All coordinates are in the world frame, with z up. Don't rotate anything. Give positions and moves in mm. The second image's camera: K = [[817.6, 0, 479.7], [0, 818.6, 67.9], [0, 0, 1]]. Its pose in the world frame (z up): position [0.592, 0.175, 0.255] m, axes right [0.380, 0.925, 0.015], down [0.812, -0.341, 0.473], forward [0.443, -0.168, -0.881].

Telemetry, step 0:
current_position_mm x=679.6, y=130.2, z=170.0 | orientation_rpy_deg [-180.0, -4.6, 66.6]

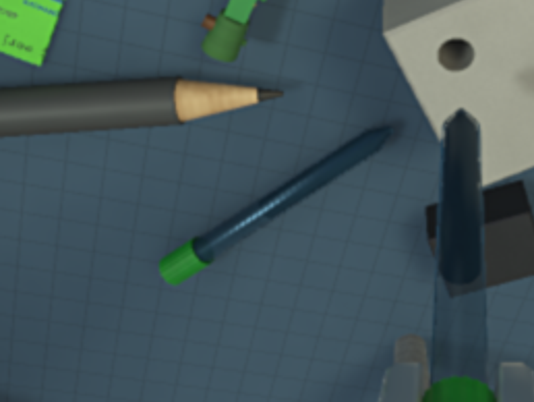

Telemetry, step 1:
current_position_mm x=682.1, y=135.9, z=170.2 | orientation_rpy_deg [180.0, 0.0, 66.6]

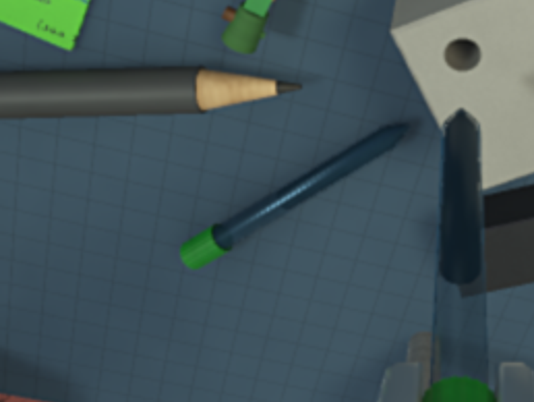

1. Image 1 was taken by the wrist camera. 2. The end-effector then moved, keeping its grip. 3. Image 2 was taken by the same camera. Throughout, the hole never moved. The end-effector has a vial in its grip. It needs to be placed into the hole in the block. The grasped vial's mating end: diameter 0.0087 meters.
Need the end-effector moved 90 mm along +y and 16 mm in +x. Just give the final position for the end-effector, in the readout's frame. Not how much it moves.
x=698.1, y=225.9, z=170.2
